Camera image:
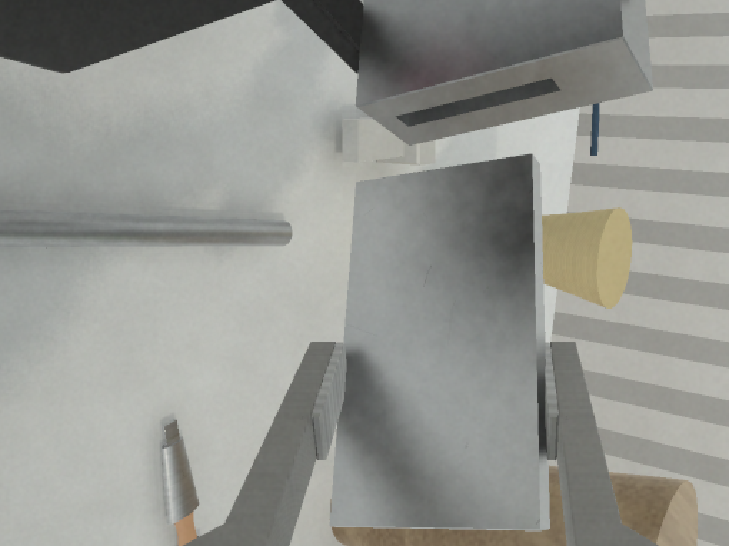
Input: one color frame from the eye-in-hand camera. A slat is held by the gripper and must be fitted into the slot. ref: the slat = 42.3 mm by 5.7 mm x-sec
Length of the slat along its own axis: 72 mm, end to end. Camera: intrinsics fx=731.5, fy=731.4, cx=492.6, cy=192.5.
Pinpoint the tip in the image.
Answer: (445, 172)

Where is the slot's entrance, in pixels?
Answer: (475, 104)

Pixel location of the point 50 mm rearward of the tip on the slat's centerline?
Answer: (439, 405)

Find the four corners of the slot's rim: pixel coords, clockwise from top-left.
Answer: (395, 116), (551, 78), (561, 90), (408, 126)

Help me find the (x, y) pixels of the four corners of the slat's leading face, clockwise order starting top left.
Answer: (356, 181), (532, 152), (540, 163), (368, 190)

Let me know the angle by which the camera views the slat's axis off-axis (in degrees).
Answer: 66 degrees

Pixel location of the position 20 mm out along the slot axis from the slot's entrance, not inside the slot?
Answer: (474, 178)

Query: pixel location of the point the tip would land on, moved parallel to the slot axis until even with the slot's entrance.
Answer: (448, 81)

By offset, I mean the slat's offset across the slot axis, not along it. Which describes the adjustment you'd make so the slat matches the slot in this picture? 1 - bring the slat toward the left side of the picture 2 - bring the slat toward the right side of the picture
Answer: 2

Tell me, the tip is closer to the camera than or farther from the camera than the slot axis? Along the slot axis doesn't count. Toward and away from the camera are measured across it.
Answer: Closer

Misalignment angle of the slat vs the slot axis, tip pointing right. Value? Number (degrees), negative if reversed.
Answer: 0

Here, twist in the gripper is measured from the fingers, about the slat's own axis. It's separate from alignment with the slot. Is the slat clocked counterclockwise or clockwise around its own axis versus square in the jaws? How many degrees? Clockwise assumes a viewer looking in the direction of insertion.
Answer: Counterclockwise, 21 degrees

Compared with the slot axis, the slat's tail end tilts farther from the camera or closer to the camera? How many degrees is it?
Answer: 0 degrees
